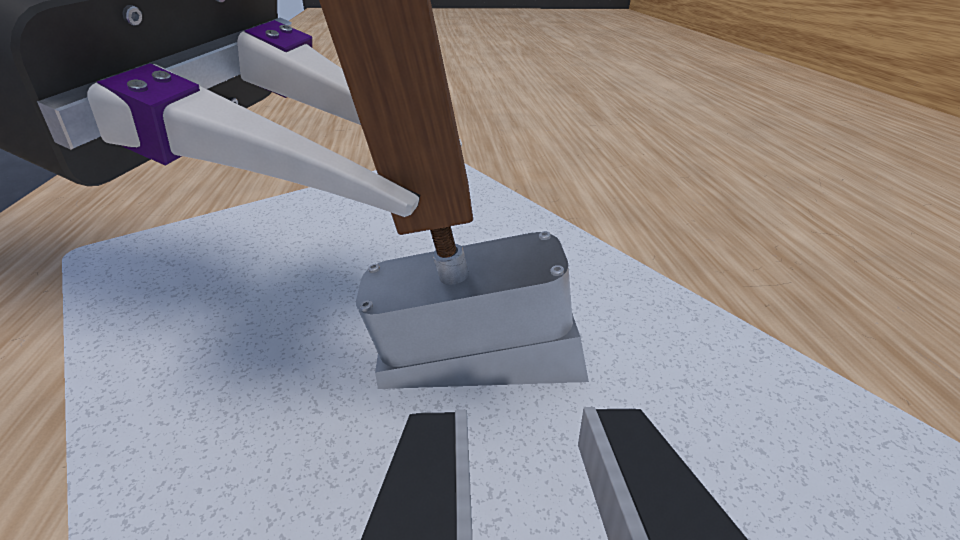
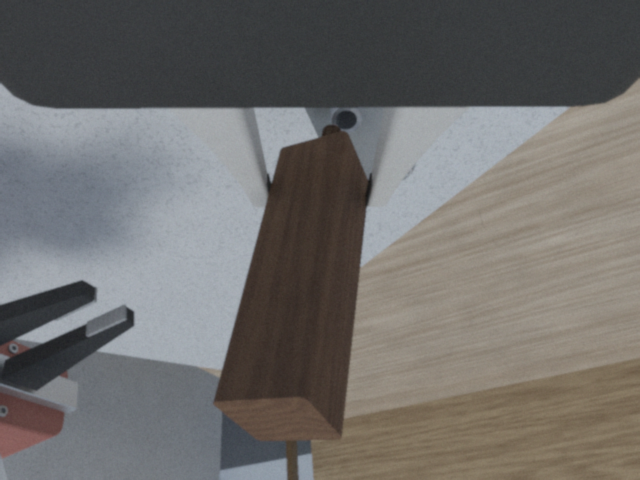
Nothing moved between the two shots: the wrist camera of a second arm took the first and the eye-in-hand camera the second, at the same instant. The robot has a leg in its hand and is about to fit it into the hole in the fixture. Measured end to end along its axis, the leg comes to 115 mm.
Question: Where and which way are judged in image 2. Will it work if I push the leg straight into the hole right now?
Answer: Not yet. Tilt the leg's tail end 8° to the right and 4° nearer to the camera, pivoting on its tip. Move the leg 5.9 mm to the right and 2.3 mm nearer to the camera. Then guide it straight in.
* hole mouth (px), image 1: [447, 251]
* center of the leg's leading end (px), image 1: [446, 251]
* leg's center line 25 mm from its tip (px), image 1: [432, 199]
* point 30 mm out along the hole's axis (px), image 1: [429, 185]
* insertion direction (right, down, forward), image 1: [0.19, 0.78, 0.59]
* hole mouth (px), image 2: [346, 120]
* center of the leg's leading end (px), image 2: [332, 132]
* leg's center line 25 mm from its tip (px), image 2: [324, 172]
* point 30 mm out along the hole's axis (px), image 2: [350, 162]
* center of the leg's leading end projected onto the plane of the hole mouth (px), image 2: [331, 126]
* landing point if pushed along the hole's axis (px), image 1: [449, 260]
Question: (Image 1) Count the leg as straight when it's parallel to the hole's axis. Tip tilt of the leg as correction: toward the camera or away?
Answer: As correction, the tip should be tilted 9° toward the camera.
